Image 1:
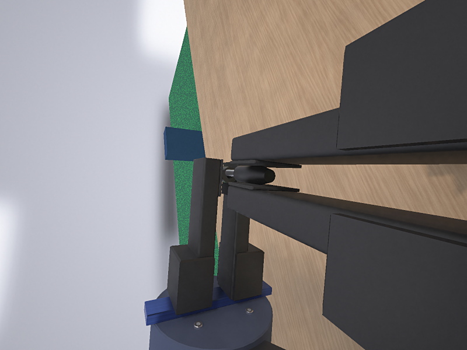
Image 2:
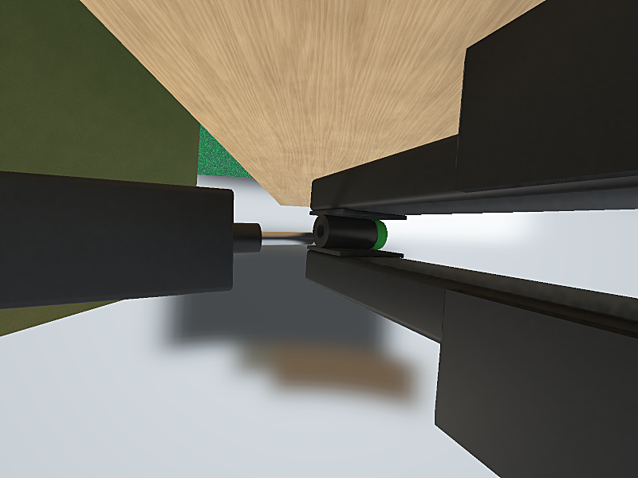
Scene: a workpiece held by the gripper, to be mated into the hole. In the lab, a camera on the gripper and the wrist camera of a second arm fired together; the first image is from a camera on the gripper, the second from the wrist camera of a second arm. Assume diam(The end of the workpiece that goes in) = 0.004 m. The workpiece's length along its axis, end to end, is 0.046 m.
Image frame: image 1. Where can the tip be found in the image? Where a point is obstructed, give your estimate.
(227, 172)
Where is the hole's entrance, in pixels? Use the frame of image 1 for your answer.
(229, 175)
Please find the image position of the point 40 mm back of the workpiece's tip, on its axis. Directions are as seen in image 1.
(262, 175)
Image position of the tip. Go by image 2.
(312, 238)
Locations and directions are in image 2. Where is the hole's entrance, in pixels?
(320, 230)
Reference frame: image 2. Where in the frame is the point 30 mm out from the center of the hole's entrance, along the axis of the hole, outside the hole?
(223, 224)
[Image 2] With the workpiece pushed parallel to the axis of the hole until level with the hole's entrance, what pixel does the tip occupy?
(317, 238)
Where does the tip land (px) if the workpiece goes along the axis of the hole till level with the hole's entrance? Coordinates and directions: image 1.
(226, 172)
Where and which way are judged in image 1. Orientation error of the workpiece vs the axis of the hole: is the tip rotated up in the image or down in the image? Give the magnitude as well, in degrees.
down, 1°
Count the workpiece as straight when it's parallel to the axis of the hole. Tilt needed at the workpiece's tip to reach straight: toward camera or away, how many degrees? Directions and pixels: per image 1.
Toward, 3°
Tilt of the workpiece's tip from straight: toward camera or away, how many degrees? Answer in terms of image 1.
Away, 3°
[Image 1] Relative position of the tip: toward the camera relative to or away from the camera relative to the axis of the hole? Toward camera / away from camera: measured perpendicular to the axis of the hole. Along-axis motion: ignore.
toward
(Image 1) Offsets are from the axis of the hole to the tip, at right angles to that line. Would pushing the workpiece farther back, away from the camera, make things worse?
No
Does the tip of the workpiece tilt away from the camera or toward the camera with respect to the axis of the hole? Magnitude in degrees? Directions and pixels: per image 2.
toward, 1°
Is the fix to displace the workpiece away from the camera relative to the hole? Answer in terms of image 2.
No
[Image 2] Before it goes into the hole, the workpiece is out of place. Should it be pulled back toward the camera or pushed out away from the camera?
Pulled back
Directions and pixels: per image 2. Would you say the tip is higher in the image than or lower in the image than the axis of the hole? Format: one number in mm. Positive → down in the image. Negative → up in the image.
2.6
